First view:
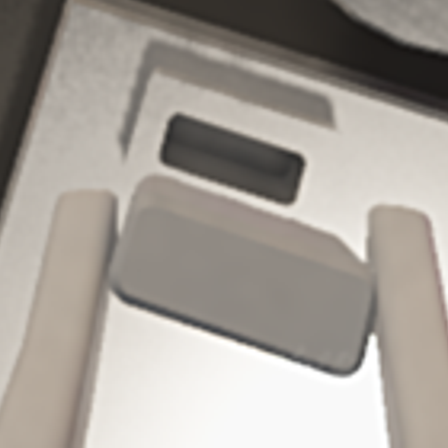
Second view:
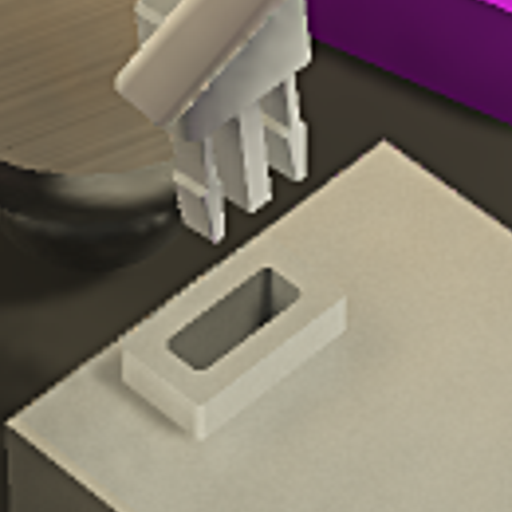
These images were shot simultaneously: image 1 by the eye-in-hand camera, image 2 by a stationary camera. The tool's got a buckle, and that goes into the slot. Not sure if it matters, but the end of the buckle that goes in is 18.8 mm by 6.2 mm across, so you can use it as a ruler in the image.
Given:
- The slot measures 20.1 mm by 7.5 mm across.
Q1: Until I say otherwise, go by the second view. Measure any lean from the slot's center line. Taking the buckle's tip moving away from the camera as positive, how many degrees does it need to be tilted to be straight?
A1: 5°
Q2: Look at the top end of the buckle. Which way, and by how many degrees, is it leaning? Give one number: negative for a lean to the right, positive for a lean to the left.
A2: +5°
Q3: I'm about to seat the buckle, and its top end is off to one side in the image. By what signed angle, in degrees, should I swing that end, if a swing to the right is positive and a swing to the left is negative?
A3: 5°
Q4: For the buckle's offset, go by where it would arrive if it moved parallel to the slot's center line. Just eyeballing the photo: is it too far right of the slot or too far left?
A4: It's too far right.
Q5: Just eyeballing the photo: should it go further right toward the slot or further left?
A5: It should go further left.
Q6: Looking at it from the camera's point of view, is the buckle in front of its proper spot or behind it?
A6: front
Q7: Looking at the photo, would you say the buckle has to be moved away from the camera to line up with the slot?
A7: Yes
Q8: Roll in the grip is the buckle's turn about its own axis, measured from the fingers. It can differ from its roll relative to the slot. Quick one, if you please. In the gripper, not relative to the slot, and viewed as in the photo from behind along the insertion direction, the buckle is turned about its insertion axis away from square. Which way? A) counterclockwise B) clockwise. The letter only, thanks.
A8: B
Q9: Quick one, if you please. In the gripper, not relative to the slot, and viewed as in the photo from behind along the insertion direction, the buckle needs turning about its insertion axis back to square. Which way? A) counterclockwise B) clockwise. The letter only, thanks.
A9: A
